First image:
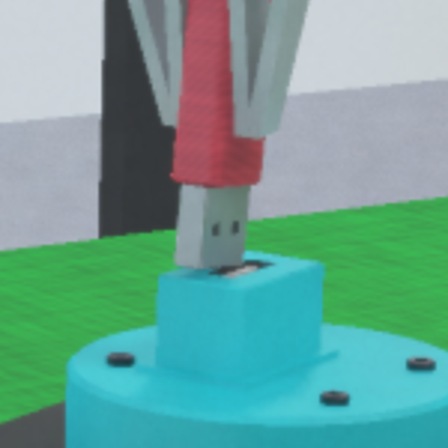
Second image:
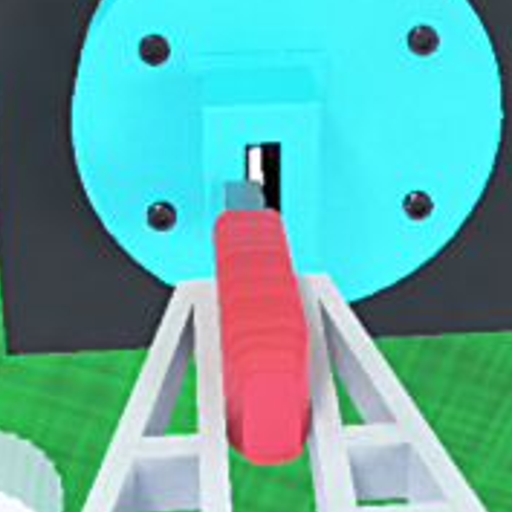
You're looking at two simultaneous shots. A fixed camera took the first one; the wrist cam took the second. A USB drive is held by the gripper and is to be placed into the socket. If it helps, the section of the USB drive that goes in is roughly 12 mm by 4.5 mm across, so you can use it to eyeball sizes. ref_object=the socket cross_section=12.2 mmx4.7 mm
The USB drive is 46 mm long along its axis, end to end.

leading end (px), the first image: [208, 265]
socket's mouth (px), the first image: [241, 268]
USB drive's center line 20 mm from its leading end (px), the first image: [221, 126]
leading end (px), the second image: [243, 224]
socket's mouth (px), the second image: [263, 186]
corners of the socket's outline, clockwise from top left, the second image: [243, 143], [281, 141], [282, 229], [245, 231]
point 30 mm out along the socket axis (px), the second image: [282, 319]
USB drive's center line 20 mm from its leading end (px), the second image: [253, 293]
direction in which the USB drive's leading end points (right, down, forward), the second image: [-0.07, -0.22, 0.97]
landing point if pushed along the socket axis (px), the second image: [242, 221]
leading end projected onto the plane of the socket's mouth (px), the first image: [208, 271]
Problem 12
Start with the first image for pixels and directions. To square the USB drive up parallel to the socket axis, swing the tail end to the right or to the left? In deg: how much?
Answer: 4° left
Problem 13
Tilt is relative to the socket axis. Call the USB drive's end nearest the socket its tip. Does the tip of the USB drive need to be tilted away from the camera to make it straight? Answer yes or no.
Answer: yes
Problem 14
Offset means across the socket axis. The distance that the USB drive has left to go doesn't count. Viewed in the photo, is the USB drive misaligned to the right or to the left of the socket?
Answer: Left
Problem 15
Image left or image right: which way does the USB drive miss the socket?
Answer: Image left
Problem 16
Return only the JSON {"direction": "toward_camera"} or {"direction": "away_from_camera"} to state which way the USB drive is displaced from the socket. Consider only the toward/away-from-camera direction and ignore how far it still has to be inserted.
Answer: {"direction": "toward_camera"}
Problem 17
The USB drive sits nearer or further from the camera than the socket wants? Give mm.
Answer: Nearer, 3 mm.
